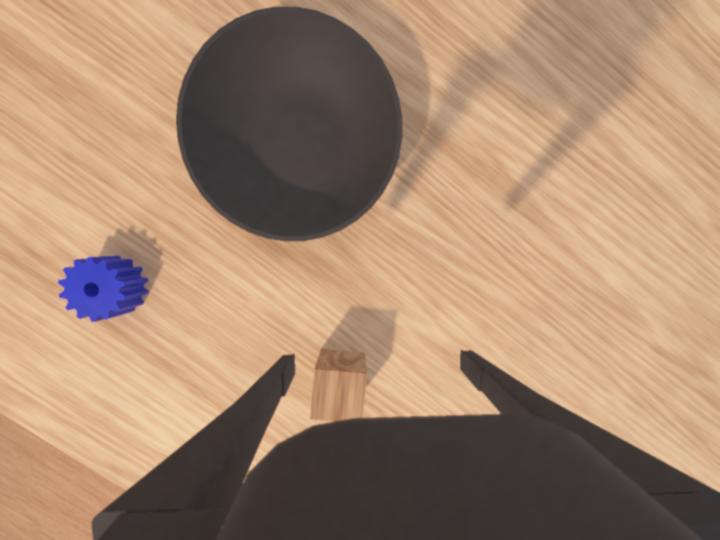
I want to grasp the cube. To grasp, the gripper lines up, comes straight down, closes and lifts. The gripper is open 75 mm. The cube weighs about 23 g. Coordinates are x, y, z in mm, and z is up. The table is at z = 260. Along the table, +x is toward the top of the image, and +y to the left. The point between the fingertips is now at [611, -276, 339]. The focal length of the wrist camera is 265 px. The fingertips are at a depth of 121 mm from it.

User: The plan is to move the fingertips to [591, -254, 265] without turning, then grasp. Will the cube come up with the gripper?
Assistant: No.

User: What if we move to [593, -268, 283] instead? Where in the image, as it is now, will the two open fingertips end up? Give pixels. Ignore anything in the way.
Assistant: [303, 352] and [414, 350]

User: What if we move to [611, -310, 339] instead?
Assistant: [371, 362] and [534, 358]

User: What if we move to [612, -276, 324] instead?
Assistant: [301, 349] and [448, 345]

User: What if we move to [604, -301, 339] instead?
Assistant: [351, 378] and [513, 374]
